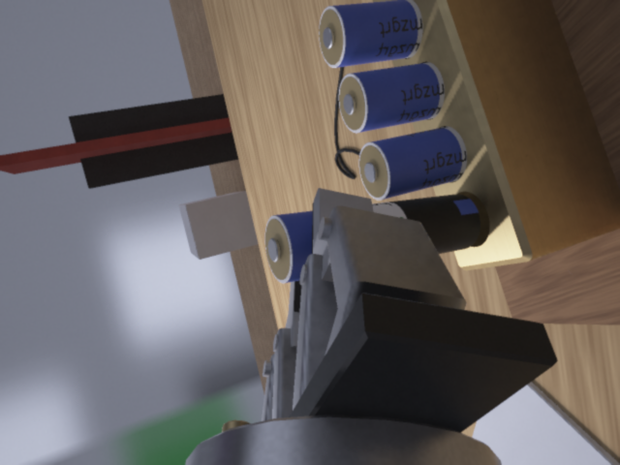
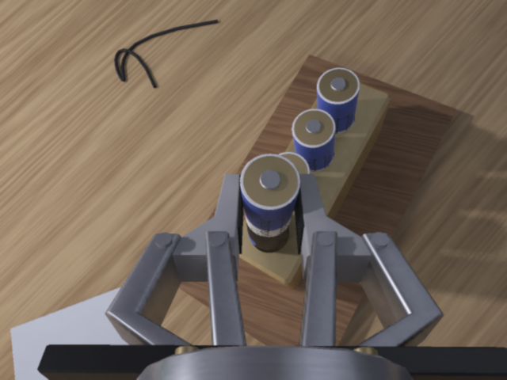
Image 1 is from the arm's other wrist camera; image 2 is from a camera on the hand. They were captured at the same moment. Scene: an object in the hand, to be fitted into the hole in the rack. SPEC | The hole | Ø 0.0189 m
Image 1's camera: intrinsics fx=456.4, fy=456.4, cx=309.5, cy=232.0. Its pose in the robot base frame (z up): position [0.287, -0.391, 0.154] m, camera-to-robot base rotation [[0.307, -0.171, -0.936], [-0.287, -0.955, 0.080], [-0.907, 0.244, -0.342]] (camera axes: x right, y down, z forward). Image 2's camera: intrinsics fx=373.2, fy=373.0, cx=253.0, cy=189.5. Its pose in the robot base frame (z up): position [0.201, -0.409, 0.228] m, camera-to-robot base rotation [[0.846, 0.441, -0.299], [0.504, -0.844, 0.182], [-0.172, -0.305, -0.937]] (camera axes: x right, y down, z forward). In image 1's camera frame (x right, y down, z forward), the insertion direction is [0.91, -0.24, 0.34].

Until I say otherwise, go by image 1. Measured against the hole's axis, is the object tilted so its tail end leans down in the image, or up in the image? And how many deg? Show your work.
Tip at [459, 221]
50 mm back along its center line: [326, 242]
If it were straight, that would be at [322, 262]
The difference has a component of 18.1 px up in the image
At about 3.51 px/mm, that's 18.1 / 3.51 = 5.2 mm
Its tail end leans asin(5.2 / 50) = 6° that way, so its tip points down in the image
Final answer: 6° up
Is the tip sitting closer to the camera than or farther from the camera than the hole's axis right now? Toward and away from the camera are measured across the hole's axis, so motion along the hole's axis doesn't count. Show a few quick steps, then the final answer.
Image 1: tip at [459, 221], hole at [468, 219]
Image 2: tip at [267, 230], hole at [269, 233]
Let g be the gap along the axis, d the offset away from image 1's camera, and s the offset downward in image 1
s ≈ -0.2 mm
In image 1 it looks 2.9 mm out along the axis: 0.78 g + 0.63 d = 2.9
In image 2 it looks 1.5 mm out along the axis: 0.24 g + 0.87 d - 0.43 s = 1.5
Solving: g = 3.1 mm, d = 0.8 mm
Final answer: farther
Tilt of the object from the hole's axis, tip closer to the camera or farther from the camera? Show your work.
If it were straight, the object would be seen about 52° from end-on
It's seen about 46° from end-on
Its tail end leans 52 - 46 = 6° closer to the camera, so its tip points farther from the camera
Final answer: farther
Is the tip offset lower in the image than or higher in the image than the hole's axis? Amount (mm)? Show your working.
Tip at [459, 221], hole at [468, 219]
Gap along the axis ≈ 3.0 mm
Pushed straight in, it lands at [466, 219]
Its miss has a component of 0.5 px up in the image
Scale that way ≈ 3.04 px/mm
Offset = 0.5 / 3.04 = 0.2 mm
Final answer: 0.2 mm higher
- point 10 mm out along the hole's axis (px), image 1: [443, 226]
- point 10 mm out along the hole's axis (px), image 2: [266, 228]
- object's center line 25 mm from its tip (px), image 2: [268, 216]
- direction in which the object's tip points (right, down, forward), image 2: [0.02, 0.34, 0.94]
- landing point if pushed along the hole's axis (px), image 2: [268, 232]
